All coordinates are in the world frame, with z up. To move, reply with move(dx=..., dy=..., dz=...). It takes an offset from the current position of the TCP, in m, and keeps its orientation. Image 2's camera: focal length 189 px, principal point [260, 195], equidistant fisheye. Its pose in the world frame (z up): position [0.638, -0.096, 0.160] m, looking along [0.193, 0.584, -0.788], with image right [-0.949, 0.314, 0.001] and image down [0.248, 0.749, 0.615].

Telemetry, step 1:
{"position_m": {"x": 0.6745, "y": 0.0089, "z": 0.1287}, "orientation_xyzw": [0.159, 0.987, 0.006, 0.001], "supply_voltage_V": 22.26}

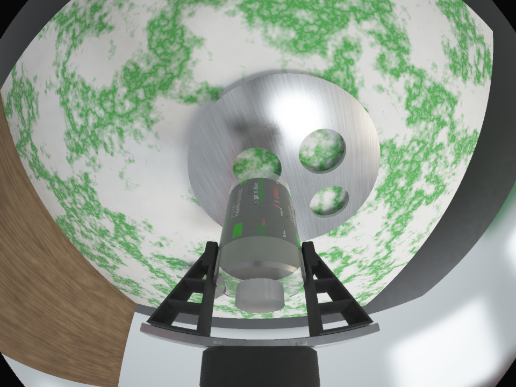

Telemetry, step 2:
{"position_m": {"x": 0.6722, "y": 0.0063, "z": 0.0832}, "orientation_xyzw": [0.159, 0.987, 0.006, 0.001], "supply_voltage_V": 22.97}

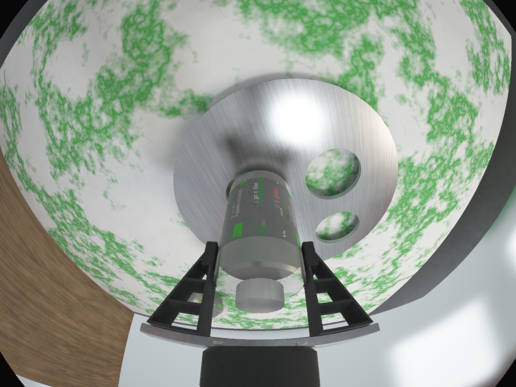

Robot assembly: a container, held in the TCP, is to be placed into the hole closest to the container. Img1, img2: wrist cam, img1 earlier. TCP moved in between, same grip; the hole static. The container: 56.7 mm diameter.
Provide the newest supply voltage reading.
22.97 V

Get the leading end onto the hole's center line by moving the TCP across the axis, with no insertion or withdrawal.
move(dx=0.0062, dy=0.0033, dz=0.0000)
